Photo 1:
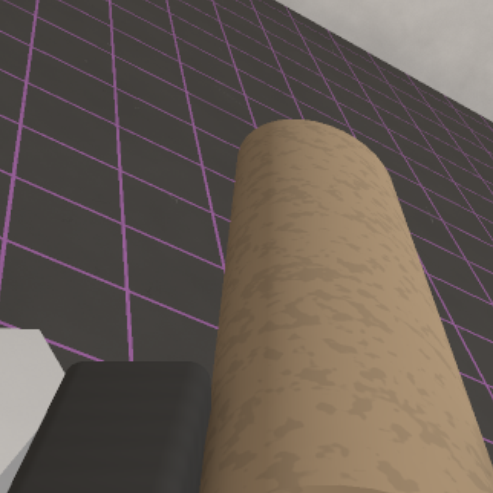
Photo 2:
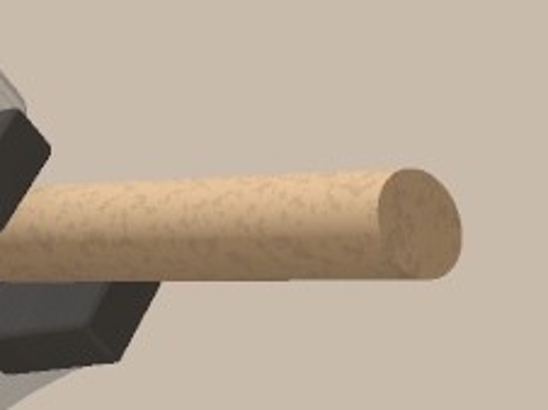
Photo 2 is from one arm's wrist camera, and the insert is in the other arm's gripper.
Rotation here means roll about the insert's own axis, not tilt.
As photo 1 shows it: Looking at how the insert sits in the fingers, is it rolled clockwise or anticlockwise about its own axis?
clockwise
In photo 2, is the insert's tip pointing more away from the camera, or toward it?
toward
